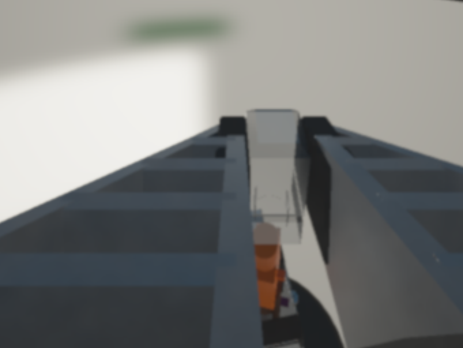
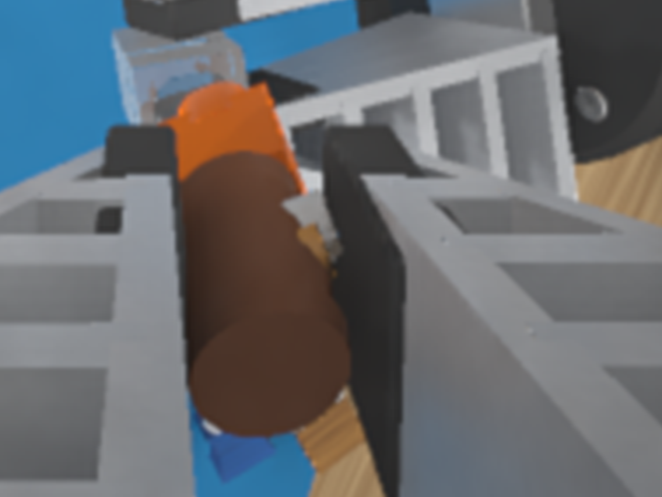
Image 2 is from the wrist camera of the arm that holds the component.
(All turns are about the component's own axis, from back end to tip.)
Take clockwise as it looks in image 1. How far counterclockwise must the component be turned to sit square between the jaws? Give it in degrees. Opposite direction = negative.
22
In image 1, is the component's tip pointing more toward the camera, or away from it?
Toward
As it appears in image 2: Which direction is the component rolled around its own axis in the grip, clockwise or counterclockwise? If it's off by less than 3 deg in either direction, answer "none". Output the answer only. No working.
Counterclockwise
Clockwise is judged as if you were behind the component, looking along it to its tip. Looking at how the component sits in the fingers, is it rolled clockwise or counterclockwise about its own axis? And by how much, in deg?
Counterclockwise, 22 deg
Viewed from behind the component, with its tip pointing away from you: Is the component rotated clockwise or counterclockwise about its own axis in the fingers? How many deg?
Counterclockwise, 22 deg
